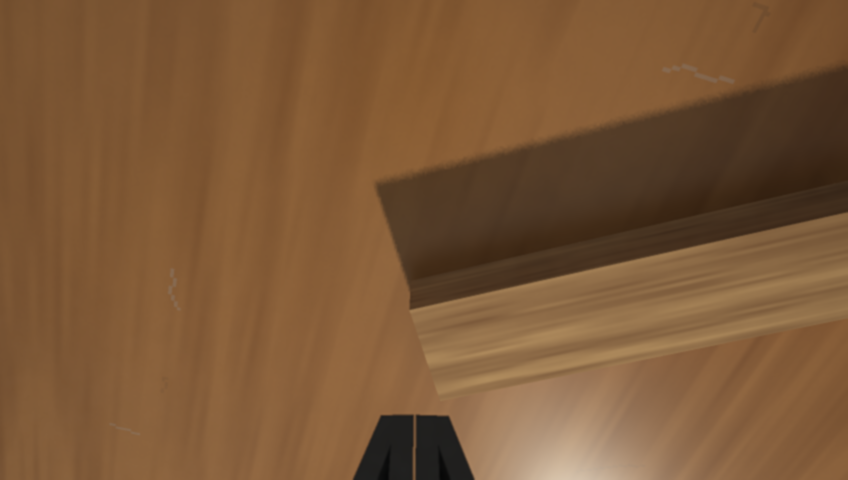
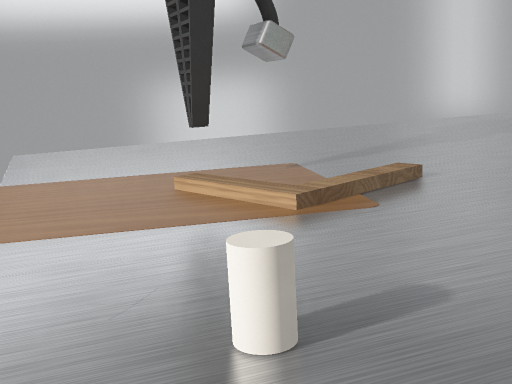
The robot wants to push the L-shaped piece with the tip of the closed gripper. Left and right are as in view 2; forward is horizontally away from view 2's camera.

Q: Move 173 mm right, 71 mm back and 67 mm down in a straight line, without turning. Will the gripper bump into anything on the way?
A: Yes
